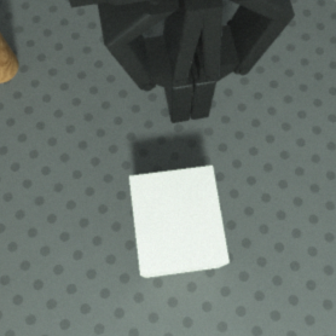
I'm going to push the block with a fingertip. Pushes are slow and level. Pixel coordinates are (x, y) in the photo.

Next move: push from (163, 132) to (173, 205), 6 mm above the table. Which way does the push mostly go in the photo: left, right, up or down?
down

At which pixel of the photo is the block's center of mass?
(177, 224)

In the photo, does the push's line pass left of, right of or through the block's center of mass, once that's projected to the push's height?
Through it

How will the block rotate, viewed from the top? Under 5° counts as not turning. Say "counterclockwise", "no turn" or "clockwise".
no turn
